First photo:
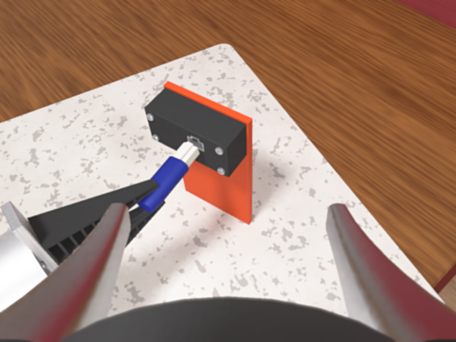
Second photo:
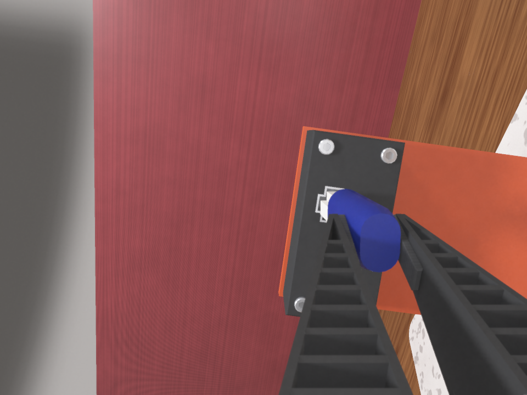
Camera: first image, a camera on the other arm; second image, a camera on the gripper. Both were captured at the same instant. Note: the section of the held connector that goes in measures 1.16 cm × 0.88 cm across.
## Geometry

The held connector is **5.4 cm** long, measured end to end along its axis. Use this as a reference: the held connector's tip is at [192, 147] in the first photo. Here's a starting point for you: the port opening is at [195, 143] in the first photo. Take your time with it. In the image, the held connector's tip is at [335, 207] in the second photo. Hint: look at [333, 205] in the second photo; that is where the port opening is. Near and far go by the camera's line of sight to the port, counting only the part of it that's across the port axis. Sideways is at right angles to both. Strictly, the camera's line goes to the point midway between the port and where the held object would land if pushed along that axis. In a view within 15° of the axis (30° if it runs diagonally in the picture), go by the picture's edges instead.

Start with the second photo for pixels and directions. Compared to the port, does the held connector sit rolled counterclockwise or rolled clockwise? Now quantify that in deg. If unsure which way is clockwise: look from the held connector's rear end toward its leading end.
Counterclockwise, 8°

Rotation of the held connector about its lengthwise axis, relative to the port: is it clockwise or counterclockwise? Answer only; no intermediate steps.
Counterclockwise

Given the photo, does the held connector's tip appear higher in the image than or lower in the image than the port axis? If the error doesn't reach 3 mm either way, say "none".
none

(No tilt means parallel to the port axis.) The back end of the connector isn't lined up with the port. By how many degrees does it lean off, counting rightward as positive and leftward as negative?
+3°

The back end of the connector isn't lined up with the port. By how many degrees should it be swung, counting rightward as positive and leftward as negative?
-3°

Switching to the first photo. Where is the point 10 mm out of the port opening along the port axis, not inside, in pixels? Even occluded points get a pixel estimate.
[187, 153]

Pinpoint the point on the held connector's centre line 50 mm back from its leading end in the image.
[147, 200]

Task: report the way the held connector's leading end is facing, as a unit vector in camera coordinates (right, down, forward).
[0.55, -0.72, 0.43]

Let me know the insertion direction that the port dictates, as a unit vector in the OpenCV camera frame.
[0.55, -0.69, 0.48]

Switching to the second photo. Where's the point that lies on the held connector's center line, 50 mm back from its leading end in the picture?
[375, 238]

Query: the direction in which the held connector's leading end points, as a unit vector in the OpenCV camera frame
[-0.05, -0.14, 0.99]

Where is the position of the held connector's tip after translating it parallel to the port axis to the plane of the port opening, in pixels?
[333, 205]

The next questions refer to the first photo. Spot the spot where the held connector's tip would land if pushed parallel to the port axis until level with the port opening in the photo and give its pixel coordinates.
[195, 143]

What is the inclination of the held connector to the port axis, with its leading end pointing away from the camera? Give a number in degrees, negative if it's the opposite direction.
-3

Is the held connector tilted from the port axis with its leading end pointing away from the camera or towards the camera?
Towards

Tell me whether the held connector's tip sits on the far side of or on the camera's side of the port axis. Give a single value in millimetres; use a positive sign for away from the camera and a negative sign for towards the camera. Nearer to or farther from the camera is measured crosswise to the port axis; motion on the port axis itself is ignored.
-0.1
